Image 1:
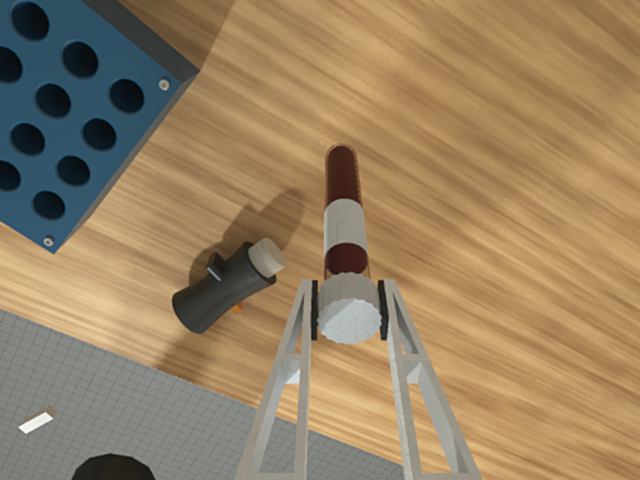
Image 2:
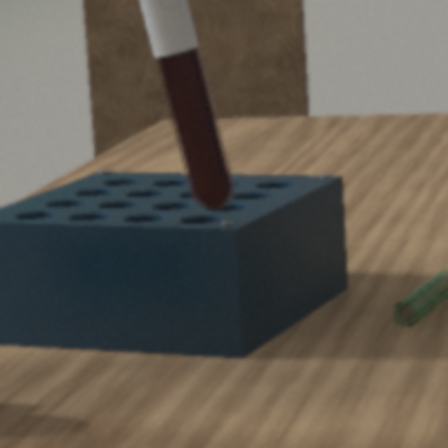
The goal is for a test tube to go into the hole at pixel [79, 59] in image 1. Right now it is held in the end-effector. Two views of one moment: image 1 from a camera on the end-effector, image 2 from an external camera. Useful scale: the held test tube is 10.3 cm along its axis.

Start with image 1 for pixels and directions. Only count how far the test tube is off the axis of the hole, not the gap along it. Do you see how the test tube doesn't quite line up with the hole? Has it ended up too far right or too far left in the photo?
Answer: It's ended up too far right.
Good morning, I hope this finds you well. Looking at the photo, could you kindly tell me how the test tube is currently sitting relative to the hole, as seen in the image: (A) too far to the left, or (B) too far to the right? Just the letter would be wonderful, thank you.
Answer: B
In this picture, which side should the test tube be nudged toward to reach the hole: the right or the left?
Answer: It should be nudged toward the left.
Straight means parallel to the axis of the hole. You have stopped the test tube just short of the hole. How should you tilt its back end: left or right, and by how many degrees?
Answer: Right, 3°
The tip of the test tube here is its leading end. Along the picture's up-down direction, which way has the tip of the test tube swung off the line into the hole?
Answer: Upward
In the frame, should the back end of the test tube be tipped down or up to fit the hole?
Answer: up
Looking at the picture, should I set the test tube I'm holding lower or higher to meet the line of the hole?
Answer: higher
